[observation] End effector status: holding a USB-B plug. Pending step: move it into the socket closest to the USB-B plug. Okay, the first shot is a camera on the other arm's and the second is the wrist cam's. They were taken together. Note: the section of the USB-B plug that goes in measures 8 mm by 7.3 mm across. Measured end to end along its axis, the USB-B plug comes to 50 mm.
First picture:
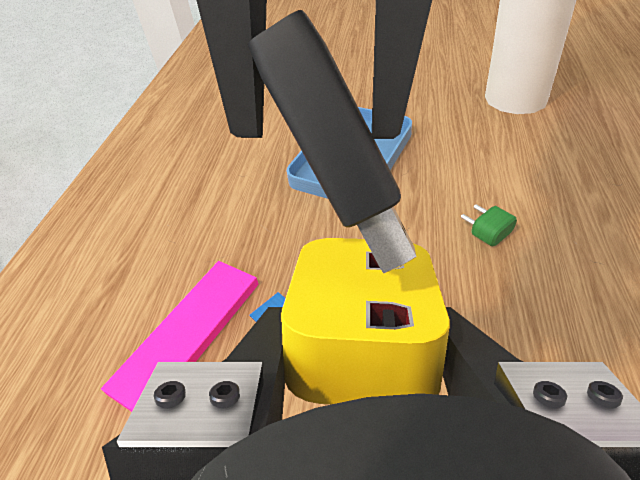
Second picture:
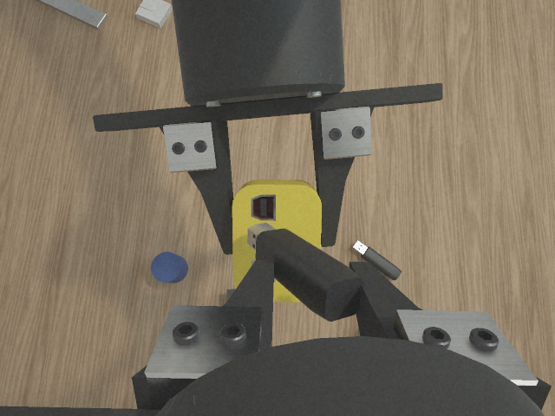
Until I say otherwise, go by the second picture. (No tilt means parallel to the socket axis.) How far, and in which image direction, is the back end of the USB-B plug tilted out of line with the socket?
29° to the right
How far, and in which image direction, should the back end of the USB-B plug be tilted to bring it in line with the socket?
29° to the left
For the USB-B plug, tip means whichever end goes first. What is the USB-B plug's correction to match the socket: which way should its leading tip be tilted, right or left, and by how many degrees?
Right, 29 degrees
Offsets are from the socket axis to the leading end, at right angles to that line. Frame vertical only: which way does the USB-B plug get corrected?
Toward the top
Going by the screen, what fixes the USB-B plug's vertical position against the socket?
Bring it higher
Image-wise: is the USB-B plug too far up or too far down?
Too far down
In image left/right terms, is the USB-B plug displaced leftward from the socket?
Yes
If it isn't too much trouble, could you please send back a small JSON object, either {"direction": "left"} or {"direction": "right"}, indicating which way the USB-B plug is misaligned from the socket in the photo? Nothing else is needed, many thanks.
{"direction": "left"}
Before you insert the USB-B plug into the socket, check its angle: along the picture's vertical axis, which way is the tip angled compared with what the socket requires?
Up
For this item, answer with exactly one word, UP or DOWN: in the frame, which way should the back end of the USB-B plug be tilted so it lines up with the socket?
UP
